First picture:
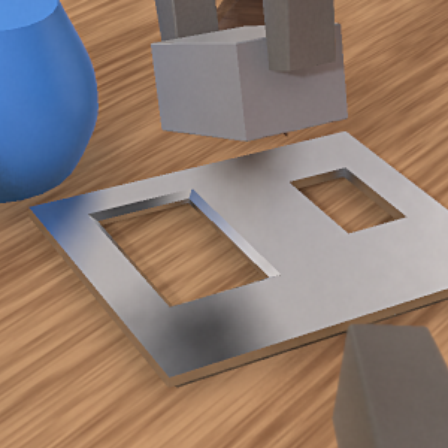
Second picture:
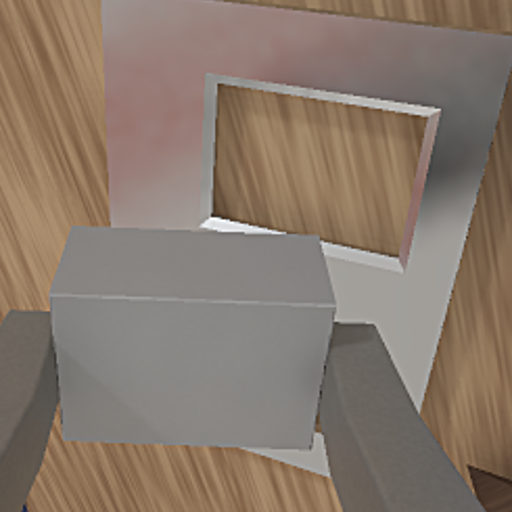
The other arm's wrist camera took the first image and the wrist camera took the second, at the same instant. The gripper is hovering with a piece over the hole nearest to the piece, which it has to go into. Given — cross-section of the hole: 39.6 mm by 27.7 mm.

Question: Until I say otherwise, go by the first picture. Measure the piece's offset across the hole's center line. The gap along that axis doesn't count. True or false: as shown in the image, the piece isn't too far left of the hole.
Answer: True
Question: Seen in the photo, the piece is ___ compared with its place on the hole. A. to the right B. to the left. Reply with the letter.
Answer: A
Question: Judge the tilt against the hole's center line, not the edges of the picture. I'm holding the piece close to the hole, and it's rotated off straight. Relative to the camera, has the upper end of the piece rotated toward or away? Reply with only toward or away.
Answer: away
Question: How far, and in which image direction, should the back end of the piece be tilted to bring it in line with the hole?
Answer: 13° to the right
